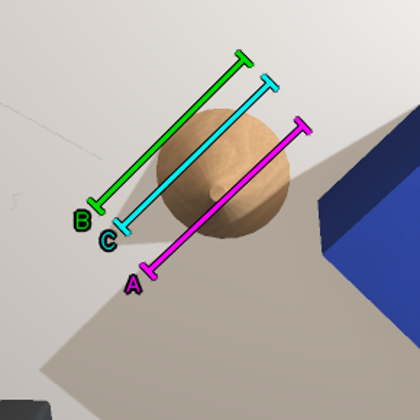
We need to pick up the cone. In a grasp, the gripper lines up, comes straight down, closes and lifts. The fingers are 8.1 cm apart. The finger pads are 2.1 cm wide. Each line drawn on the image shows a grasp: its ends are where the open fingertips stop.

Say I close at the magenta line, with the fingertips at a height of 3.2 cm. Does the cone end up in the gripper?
No
